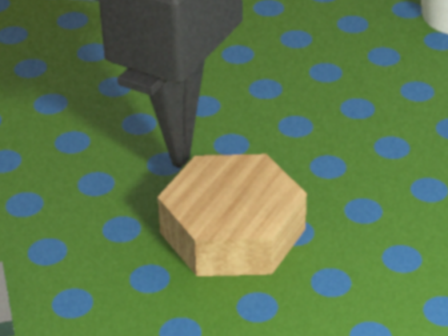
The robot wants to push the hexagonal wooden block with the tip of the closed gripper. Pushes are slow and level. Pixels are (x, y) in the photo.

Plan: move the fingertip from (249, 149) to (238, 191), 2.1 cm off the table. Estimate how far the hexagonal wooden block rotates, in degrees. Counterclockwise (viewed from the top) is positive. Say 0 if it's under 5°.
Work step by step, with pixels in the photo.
In the photo, it goes mostly down.
The center of mass is at (232, 213). Projected to the push's height, it's at (232, 205).
The push's line passes through the center of mass.
Pushing down, through the center of mass, slides it with almost no turn.
Answer: 0
